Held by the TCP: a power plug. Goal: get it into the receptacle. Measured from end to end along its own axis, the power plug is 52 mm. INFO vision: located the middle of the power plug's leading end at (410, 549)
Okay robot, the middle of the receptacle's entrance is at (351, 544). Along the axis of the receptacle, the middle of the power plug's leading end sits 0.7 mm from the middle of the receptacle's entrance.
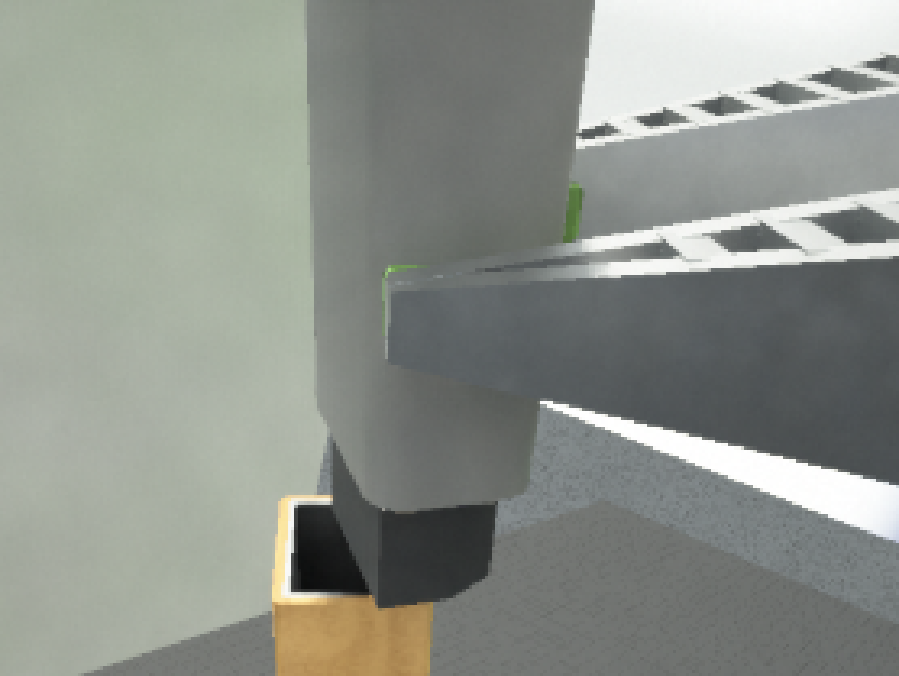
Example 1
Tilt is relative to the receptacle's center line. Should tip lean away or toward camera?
toward
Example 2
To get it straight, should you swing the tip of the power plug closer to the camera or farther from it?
closer
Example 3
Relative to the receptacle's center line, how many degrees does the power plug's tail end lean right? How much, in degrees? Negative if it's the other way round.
0
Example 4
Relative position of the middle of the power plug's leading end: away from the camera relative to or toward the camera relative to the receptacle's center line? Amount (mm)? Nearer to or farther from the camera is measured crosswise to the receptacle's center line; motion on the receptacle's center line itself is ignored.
Toward, 2 mm
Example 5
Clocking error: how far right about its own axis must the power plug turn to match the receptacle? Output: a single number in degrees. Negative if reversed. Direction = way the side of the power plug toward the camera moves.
-13
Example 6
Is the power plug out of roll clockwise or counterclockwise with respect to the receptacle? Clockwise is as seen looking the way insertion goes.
Counterclockwise
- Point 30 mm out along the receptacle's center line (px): (350, 195)
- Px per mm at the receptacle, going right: 10.1
